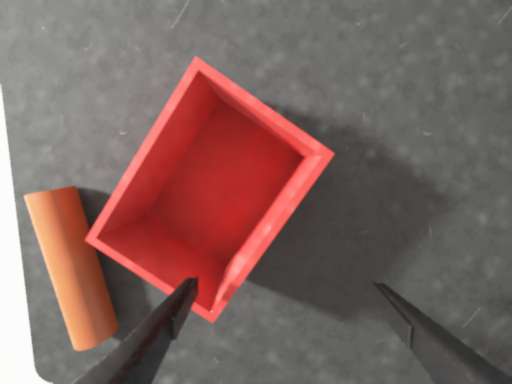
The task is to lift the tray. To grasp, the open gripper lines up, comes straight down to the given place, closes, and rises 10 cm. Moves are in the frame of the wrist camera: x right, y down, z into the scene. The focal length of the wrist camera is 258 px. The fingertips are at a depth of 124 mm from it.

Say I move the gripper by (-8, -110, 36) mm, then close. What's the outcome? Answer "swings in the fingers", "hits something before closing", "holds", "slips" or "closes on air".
slips
